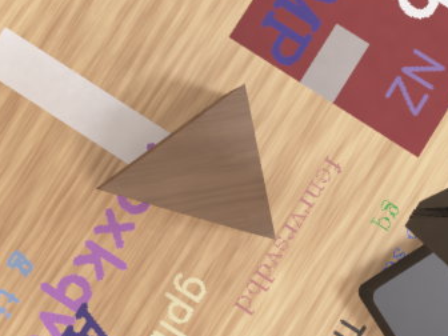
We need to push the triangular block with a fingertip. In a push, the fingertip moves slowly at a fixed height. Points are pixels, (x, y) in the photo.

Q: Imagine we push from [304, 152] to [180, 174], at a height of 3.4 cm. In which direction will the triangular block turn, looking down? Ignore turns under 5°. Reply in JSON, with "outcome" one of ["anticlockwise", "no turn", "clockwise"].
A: {"outcome": "no turn"}
